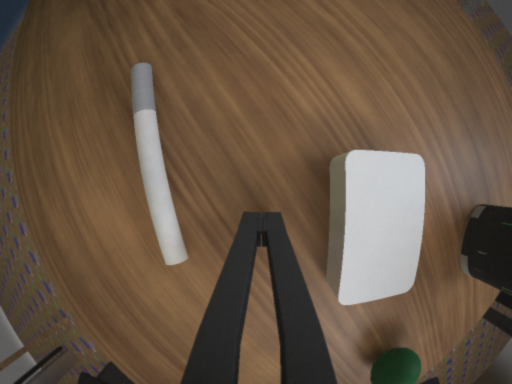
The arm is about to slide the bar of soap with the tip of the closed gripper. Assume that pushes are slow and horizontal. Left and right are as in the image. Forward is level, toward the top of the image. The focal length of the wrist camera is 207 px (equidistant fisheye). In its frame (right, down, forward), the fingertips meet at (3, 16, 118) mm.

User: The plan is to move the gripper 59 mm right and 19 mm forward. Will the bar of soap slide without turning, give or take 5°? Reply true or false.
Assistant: false
